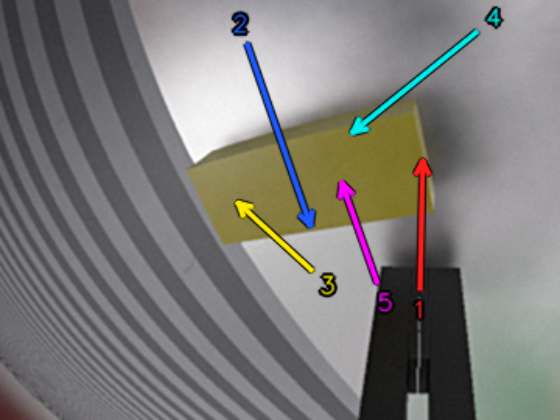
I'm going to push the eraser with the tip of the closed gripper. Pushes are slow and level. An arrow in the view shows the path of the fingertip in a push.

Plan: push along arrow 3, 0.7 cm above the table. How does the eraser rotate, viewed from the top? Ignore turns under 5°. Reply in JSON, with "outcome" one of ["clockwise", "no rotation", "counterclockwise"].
{"outcome": "clockwise"}
